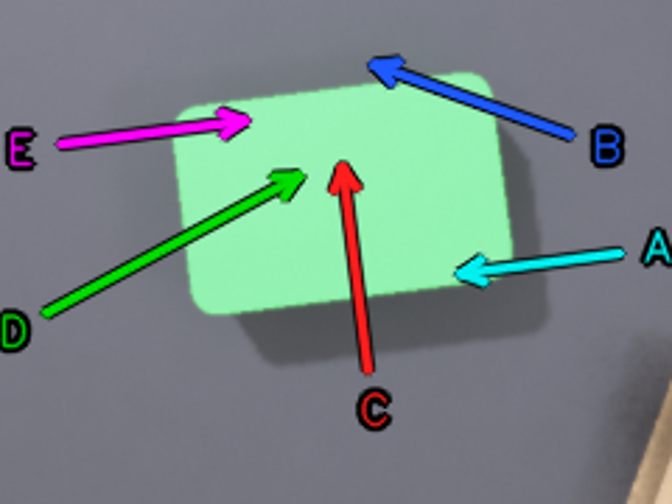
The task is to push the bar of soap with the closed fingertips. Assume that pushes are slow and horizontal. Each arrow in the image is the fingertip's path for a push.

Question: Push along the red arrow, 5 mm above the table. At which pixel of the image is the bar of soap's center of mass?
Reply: [343, 191]

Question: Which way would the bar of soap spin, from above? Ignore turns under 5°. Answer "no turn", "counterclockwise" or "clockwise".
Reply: no turn
